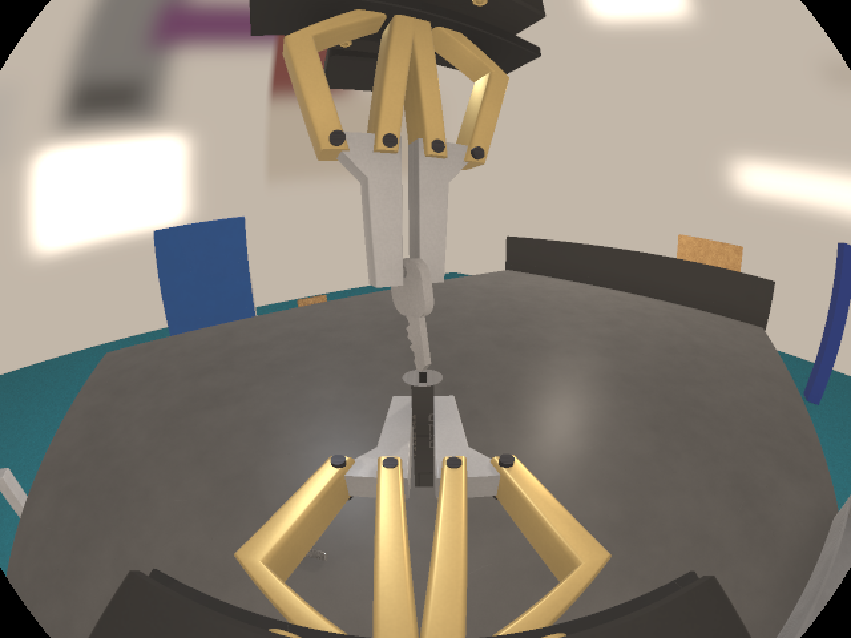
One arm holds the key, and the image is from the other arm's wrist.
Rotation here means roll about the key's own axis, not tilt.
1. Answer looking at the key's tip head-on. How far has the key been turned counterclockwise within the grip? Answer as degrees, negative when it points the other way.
-12
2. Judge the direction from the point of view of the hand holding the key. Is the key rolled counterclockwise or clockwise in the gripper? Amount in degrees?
Counterclockwise, 12°
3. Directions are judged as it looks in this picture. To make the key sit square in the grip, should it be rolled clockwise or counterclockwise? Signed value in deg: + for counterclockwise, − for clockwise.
-12
